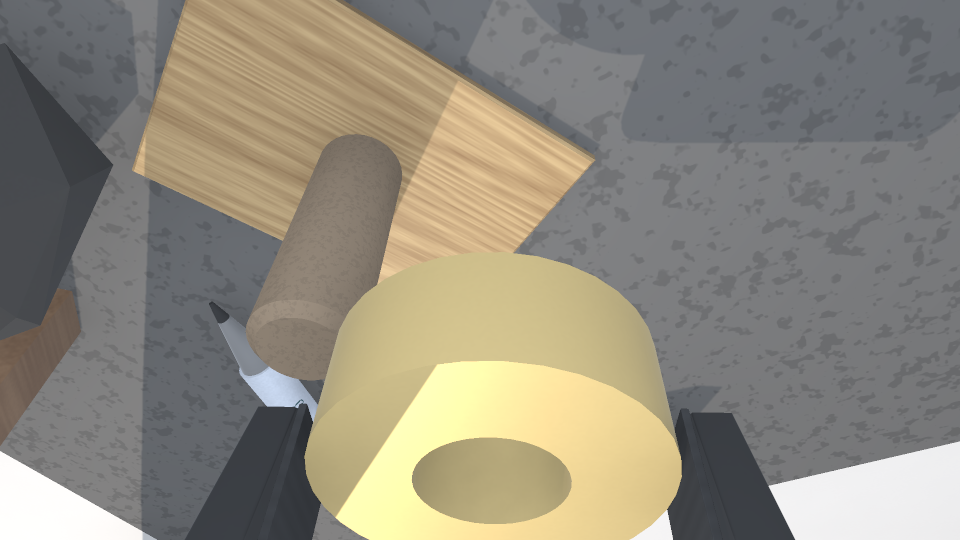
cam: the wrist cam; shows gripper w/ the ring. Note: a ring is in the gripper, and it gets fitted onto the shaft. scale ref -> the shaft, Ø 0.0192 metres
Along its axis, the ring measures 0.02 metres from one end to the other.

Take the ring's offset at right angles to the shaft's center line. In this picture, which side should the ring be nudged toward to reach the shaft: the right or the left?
It should be nudged toward the left.
